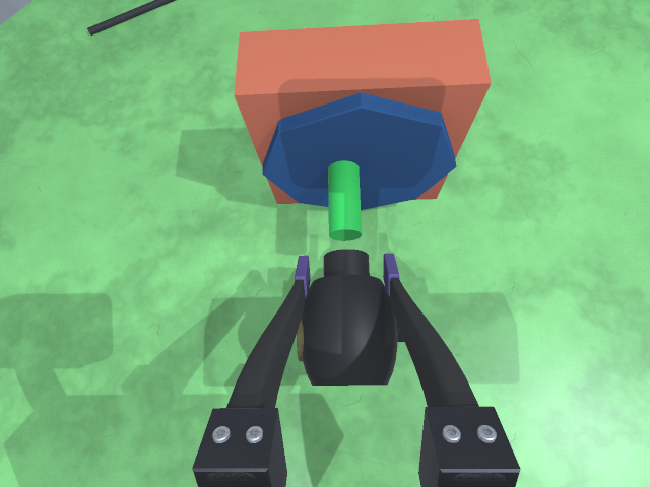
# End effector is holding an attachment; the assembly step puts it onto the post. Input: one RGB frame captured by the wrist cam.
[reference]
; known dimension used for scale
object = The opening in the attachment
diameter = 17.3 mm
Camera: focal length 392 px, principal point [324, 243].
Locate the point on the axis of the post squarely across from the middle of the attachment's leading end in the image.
[345, 257]

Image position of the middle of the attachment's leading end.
[346, 255]

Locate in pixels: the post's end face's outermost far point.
[345, 241]

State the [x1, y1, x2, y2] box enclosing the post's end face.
[329, 229, 361, 241]

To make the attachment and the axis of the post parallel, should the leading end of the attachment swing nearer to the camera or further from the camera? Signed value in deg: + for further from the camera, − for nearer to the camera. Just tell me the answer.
0

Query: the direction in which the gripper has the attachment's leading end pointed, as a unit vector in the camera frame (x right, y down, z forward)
[-0.01, -0.94, 0.34]

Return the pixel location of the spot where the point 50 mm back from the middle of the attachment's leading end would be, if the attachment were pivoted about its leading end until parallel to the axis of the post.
[349, 366]

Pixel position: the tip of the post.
[345, 235]

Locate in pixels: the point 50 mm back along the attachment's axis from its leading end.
[349, 366]

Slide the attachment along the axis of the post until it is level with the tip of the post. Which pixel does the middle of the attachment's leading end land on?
[345, 234]
